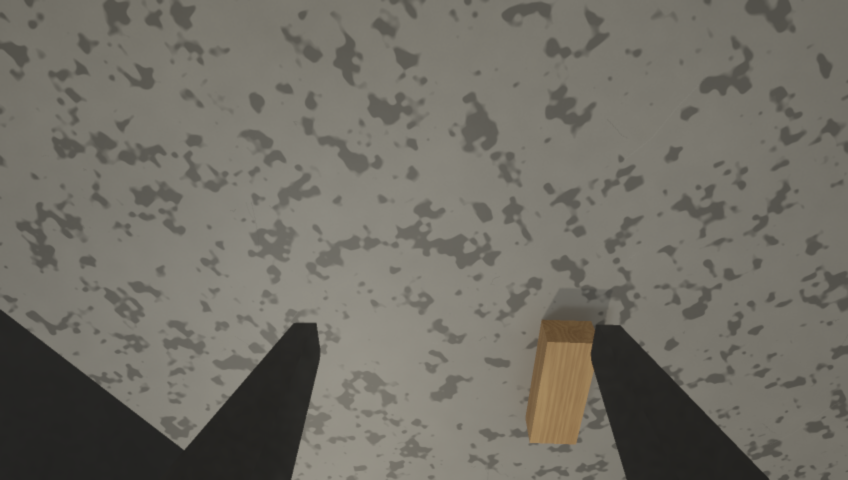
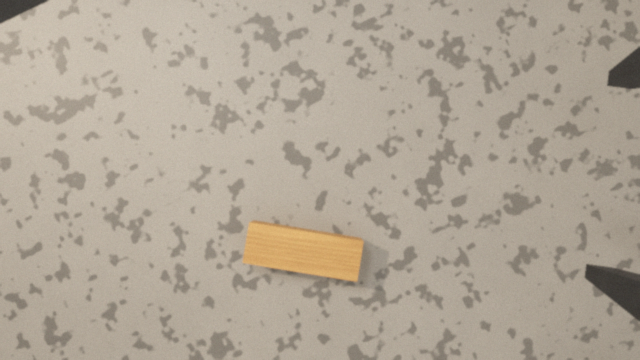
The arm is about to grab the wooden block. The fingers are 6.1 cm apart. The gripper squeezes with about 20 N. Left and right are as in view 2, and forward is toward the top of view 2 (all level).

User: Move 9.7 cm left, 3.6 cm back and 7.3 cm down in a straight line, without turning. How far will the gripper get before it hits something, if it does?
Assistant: All the way
